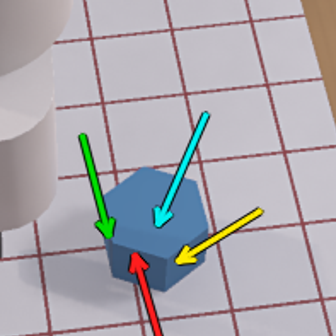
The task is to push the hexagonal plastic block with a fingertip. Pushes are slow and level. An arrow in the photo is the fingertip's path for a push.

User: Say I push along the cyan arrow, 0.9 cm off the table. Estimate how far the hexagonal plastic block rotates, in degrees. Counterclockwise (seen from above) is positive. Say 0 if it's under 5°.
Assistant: 0
